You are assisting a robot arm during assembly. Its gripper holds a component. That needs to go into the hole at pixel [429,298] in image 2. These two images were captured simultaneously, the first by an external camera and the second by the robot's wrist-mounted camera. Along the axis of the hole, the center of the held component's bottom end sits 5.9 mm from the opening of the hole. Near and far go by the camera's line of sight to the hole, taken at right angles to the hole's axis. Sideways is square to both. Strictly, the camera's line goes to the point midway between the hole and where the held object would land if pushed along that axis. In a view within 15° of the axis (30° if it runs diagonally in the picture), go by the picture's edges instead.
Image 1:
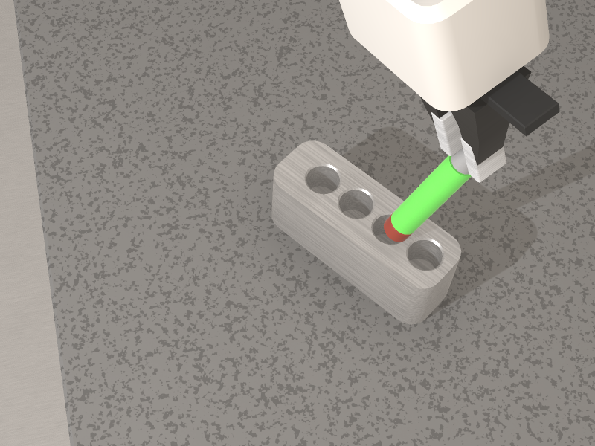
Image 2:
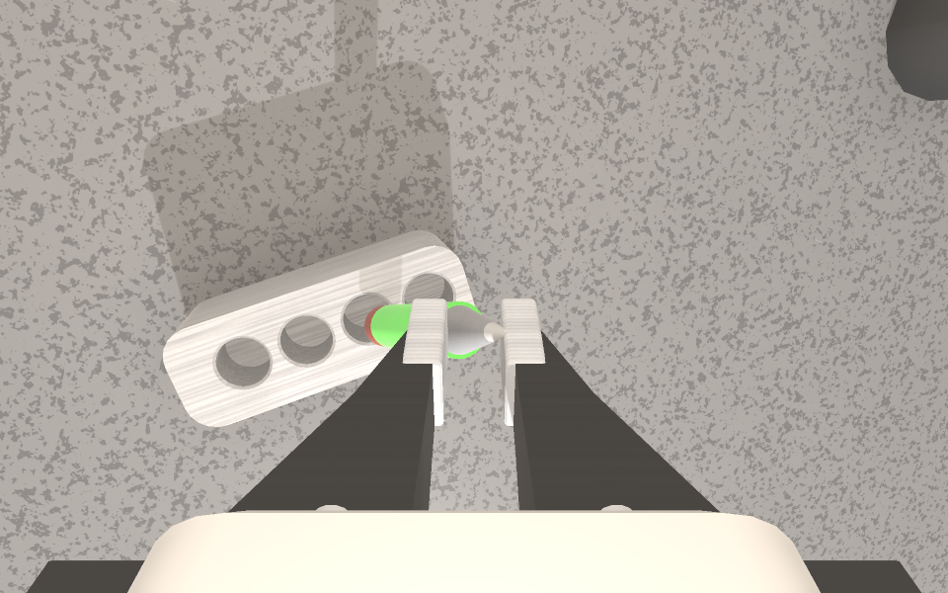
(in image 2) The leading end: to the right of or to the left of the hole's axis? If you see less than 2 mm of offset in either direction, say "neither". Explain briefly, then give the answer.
Leading end at (384, 325), hole at (429, 298)
Gap along the axis ≈ 5.9 mm
Pushed straight in, it lands at (382, 321)
Its miss has a component of 51.8 px left
Scale that way ≈ 2.67 px/mm
Offset = 51.8 / 2.67 = 19.4 mm
Answer: left

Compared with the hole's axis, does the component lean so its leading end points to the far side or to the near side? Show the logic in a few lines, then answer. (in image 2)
Leading end at (384, 325)
50 mm back along its center line: (430, 328)
If it were straight, that would be at (396, 374)
The difference has a component of 26.4 px to the near side
At about 3.23 px/mm, that's 26.4 / 3.23 = 8.2 mm
Its rear end leans asin(8.2 / 50) = 9° that way, so its leading end points to the far side
Answer: far side

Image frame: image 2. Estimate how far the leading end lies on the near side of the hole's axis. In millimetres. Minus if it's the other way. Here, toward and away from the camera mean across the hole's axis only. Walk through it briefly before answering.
Image 2: leading end at (384, 325), hole at (429, 298)
Image 1: leading end at (395, 230), hole at (425, 254)
Let g be the gap along the axis, d the offset away from image 2's camera, and s the offset to the right in image 2
s ≈ -19.4 mm
In image 2 it looks 0.2 mm out along the axis: 0.28 g + 0.95 d + 0.14 s = 0.2
In image 1 it looks 7.5 mm out along the axis: 0.52 g - 0.8 d - 0.28 s = 7.5
Solving: g = 6.0 mm, d = 1.3 mm
Answer: -1.3

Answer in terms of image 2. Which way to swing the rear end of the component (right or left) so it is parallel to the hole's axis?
left
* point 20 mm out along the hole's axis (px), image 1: (431, 234)
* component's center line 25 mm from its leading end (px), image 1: (417, 208)
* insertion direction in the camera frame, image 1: [-0.04, 0.53, 0.85]
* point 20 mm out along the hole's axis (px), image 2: (437, 312)
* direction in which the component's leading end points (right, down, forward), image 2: [-0.40, 0.03, 0.91]
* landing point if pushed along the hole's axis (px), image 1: (394, 236)
